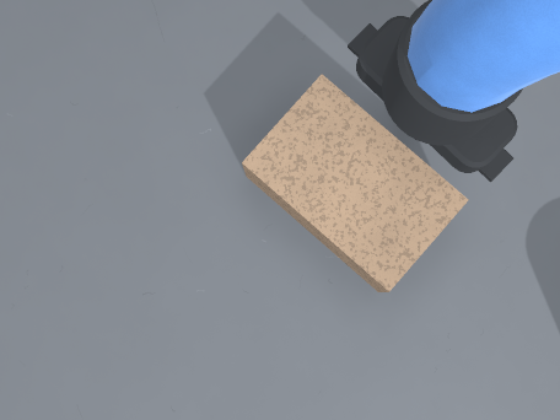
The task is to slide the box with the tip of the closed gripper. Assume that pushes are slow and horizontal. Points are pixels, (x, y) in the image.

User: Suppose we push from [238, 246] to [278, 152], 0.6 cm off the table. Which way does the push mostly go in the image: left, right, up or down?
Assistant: up

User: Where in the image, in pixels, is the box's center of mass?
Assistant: [351, 187]

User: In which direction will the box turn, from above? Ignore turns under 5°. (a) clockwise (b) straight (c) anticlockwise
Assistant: a
